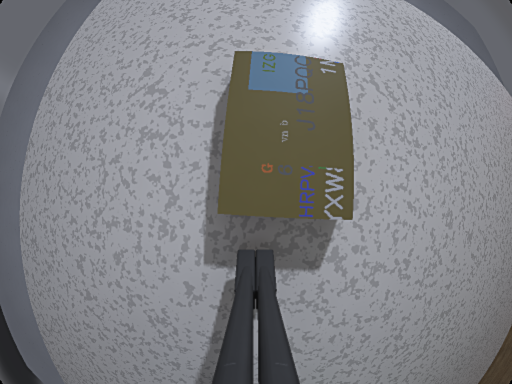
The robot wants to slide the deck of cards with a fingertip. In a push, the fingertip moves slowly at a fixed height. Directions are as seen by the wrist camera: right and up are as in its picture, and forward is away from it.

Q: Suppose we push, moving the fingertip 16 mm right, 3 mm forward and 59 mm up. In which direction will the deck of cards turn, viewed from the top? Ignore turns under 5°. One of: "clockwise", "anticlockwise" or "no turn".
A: no turn
